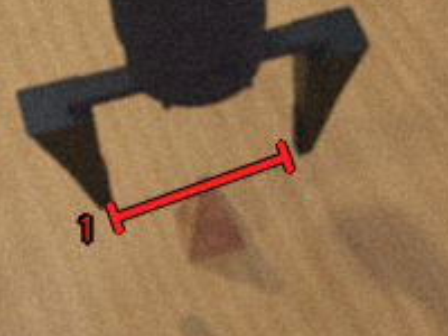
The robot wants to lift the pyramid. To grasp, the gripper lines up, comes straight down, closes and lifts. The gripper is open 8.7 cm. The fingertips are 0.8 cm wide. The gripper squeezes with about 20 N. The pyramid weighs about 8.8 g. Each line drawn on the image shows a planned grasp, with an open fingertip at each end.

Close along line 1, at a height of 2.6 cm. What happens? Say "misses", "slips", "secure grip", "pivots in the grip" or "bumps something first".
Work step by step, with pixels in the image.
Open fingertips: (115, 218) and (285, 157)
Way in: clear.
The fingers overlap it by 1.2 cm from their tips.
Width at the pads: 1.4 cm
Once gripped, the pads press on it about 15° from head-on.
Weight: about 8.8 g
Center of mass: (208, 216), 0.6 cm horizontally from the middle of where it's gripped
The pads can hold that.
Answer: secure grip
